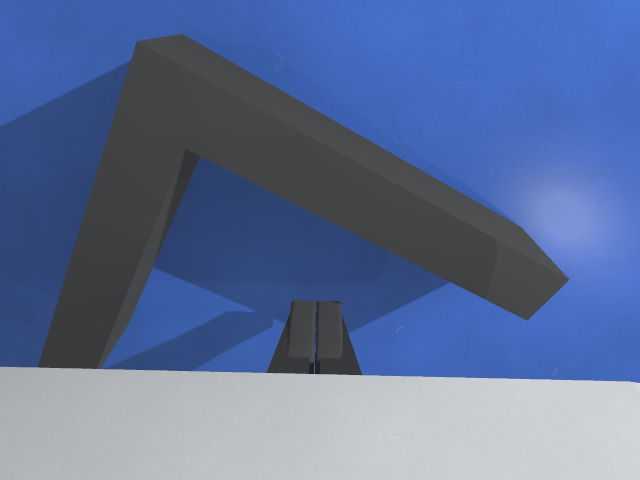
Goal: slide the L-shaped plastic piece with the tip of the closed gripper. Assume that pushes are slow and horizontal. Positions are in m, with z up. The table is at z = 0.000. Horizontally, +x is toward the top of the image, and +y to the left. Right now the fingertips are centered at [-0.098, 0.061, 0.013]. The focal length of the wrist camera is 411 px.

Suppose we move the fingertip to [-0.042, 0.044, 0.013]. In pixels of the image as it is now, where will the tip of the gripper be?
[377, 140]

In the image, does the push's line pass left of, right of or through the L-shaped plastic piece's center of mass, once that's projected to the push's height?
Right of it

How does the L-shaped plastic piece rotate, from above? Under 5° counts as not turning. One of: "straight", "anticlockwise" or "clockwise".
anticlockwise
